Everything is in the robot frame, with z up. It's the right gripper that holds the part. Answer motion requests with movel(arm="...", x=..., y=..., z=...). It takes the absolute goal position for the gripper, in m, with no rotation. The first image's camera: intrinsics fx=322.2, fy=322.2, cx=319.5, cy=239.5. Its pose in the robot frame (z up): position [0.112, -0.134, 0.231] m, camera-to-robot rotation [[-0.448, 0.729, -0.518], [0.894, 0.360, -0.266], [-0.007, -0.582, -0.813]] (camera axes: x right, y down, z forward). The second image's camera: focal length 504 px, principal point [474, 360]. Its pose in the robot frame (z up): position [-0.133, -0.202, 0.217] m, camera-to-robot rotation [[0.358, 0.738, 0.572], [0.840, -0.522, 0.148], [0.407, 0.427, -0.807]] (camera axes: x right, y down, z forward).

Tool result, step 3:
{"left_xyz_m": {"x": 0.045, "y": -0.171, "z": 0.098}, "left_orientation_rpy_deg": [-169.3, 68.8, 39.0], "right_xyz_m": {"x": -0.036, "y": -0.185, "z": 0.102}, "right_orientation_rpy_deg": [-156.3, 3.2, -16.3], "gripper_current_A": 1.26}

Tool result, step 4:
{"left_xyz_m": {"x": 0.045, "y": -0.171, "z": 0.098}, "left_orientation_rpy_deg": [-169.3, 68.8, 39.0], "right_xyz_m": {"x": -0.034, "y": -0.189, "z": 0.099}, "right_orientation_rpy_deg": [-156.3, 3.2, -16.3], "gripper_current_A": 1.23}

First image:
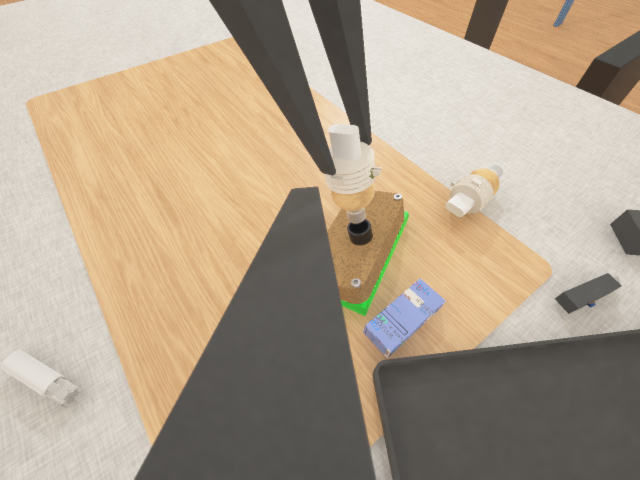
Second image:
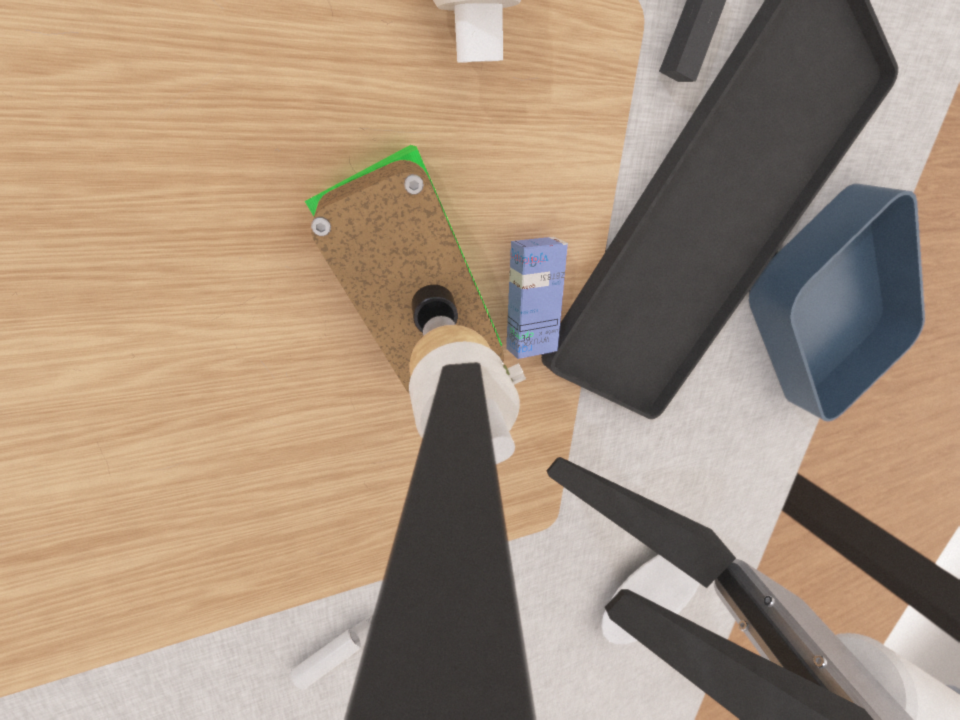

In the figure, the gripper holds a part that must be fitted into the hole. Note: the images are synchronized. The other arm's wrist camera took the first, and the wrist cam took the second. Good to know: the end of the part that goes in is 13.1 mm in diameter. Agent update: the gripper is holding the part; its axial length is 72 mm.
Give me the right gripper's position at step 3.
{"x": -0.036, "y": -0.185, "z": 0.102}
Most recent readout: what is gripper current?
1.23 A
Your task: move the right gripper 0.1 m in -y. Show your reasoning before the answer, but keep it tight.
Now at {"x": -0.034, "y": -0.189, "z": 0.099}
Move by {"x": 0.000, "y": -0.100, "z": 0.000}
x: -0.034 + 0.000 = -0.034
y: -0.189 - 0.100 = -0.289
z: 0.099 + 0.000 = 0.099
Answer: movel(arm="right", x=-0.034, y=-0.289, z=0.099)
